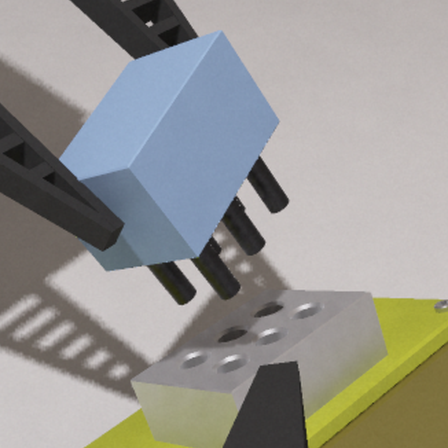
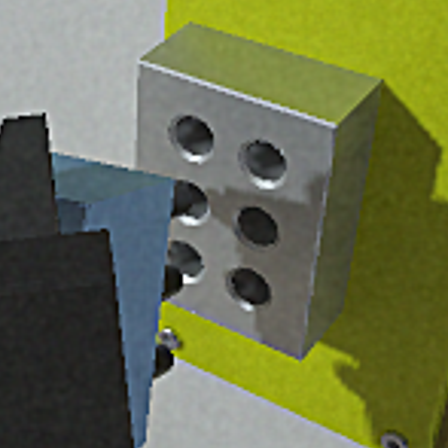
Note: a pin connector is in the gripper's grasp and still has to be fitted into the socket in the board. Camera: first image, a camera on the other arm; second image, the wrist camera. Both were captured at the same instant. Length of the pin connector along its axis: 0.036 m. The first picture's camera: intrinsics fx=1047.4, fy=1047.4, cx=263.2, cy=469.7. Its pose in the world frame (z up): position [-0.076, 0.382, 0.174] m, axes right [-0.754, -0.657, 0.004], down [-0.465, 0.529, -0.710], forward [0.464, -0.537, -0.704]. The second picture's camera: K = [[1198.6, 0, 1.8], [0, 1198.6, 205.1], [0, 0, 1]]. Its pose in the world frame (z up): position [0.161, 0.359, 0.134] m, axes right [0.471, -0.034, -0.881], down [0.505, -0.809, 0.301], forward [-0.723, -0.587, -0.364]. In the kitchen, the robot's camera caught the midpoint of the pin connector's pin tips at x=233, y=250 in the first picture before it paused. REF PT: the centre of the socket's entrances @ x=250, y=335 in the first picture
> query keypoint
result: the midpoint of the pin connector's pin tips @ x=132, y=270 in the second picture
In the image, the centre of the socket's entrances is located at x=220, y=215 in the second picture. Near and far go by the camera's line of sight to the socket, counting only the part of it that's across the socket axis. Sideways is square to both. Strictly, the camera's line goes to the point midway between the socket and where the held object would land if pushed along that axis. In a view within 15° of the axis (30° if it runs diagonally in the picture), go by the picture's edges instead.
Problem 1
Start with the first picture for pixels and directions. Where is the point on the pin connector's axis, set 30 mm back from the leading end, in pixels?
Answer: x=146, y=133

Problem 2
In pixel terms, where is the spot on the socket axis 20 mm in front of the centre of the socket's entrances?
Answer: x=220, y=247

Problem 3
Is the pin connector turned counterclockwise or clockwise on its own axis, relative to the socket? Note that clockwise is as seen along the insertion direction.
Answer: Counterclockwise

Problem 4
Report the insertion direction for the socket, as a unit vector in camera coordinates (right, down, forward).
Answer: [0.30, 0.84, 0.46]

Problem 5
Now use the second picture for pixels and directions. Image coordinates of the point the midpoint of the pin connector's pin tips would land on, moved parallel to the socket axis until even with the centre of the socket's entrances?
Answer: x=200, y=207

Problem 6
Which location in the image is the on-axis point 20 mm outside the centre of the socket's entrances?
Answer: x=151, y=282

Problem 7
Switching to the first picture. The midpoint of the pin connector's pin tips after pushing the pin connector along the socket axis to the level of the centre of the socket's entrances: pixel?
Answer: x=262, y=335

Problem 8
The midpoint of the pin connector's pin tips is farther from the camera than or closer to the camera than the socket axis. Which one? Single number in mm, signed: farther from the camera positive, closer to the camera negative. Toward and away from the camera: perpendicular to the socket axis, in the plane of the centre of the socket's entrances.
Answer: -2.9

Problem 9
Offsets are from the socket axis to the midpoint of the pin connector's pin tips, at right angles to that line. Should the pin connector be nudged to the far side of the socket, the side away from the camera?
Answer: Yes

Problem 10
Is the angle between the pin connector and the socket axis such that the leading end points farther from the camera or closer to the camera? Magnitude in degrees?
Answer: Farther, 13°

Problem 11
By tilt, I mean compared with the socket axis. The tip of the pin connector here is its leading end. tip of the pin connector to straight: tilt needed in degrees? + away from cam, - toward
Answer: -13°

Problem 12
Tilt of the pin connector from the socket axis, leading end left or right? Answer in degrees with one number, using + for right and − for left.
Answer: 16

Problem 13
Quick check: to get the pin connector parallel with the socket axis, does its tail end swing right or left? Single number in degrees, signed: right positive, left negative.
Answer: 16
